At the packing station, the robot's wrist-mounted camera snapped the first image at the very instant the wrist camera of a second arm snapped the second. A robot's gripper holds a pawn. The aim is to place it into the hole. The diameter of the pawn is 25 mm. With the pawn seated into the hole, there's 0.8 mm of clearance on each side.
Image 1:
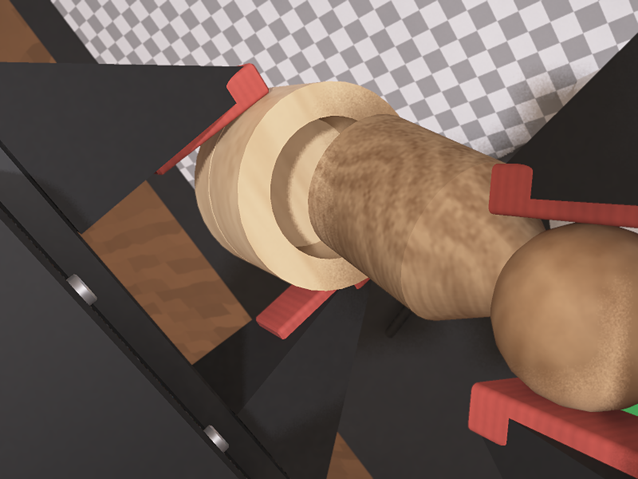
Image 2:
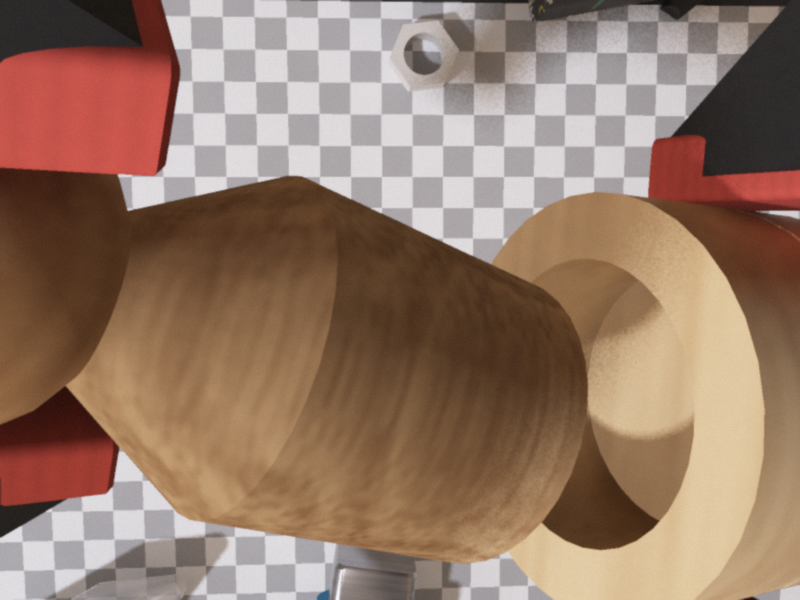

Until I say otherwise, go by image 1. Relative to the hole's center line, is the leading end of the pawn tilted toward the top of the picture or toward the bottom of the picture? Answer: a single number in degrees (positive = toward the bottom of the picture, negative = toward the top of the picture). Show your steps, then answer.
Leading end at (368, 184)
50 mm back along its center line: (635, 343)
If it were straight, that would be at (637, 228)
The difference has a component of 117.9 px toward the bottom of the picture
At about 9.29 px/mm, that's 117.9 / 9.29 = 12.7 mm
Its back end leans asin(12.7 / 50) = 15° that way, so its leading end points toward the top of the picture
So: -15
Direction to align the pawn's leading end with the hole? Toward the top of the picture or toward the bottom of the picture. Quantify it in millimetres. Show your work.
Leading end at (368, 184), hole at (335, 188)
Gap along the axis ≈ 10.4 mm
Pushed straight in, it lands at (337, 179)
Its miss has a component of 9.0 px toward the top of the picture
Scale that way ≈ 5.43 px/mm
Offset = 9.0 / 5.43 = 1.7 mm
So: Down, 1.7 mm
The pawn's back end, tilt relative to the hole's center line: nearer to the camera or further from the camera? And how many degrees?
Further, 9°
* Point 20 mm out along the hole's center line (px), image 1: (399, 200)
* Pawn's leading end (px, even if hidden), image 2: (477, 415)
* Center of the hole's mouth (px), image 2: (577, 401)
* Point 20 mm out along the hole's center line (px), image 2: (388, 409)
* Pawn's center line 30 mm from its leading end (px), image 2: (152, 314)
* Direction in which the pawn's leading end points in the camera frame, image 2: [0.77, 0.31, 0.56]
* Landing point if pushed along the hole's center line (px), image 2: (567, 410)
